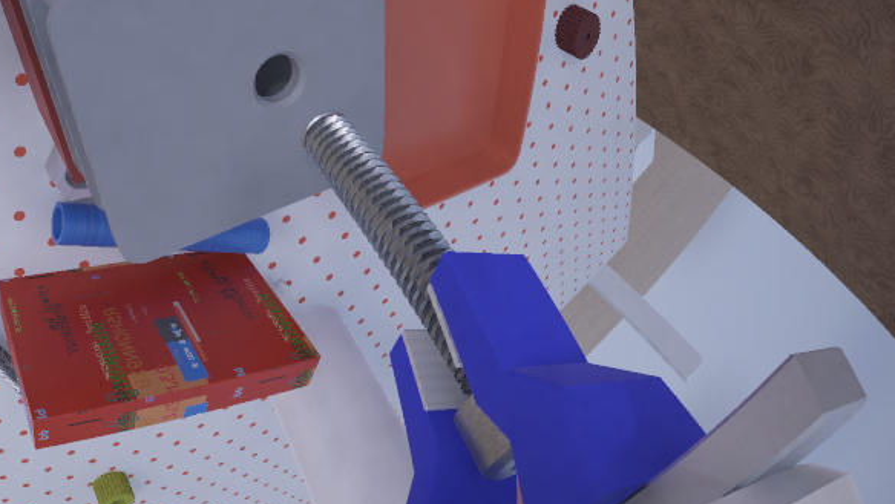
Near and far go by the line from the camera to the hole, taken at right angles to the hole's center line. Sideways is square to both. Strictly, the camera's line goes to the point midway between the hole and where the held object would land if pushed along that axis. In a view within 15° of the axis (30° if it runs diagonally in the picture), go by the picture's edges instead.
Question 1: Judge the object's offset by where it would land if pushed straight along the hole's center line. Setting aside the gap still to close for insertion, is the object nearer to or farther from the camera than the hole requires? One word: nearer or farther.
nearer
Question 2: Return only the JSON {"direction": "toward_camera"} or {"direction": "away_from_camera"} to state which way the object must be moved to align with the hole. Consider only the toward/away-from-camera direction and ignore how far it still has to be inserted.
{"direction": "away_from_camera"}
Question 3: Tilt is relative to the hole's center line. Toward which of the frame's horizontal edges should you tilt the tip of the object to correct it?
Toward the bottom edge
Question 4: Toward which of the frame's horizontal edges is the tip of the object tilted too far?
Toward the top edge
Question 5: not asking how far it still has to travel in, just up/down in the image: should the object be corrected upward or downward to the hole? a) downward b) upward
b
